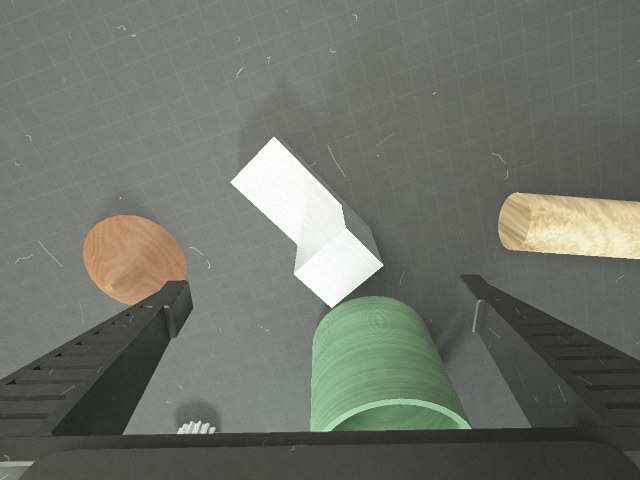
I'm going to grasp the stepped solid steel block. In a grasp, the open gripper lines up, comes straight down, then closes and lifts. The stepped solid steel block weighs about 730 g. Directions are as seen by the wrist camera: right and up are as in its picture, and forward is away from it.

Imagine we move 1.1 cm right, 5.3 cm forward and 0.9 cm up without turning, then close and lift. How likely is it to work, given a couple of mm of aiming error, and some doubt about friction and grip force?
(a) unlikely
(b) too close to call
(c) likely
b

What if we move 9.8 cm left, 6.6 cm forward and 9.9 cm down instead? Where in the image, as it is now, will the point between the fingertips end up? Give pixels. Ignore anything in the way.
(146, 451)

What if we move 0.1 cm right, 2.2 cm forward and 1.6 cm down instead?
(325, 320)

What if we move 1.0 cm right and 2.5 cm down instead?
(348, 357)

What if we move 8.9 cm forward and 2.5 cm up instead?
(322, 230)
